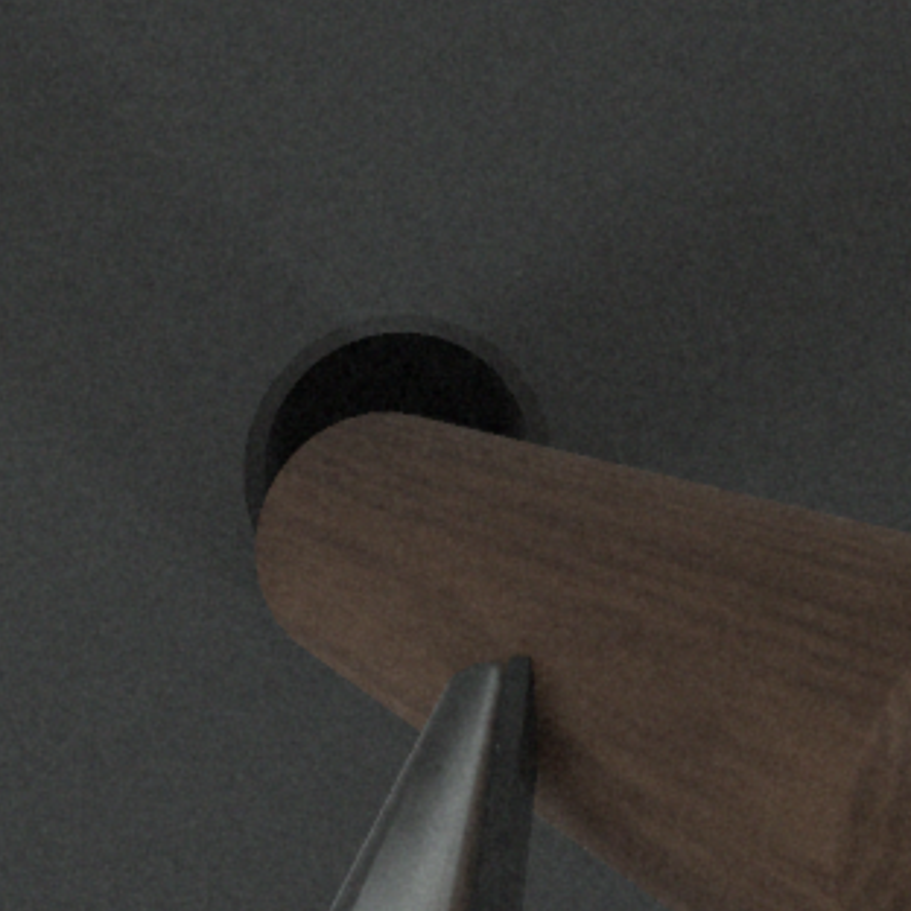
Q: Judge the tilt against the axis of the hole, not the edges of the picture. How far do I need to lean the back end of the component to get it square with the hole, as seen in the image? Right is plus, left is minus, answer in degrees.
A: -15°

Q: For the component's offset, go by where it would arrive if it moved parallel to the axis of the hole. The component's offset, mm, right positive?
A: -1.9 mm

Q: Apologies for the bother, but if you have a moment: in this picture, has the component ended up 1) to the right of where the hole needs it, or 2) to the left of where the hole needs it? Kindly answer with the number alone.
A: 2

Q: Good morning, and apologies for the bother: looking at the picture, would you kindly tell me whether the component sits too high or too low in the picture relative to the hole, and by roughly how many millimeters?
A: Too low, by 6.9 mm
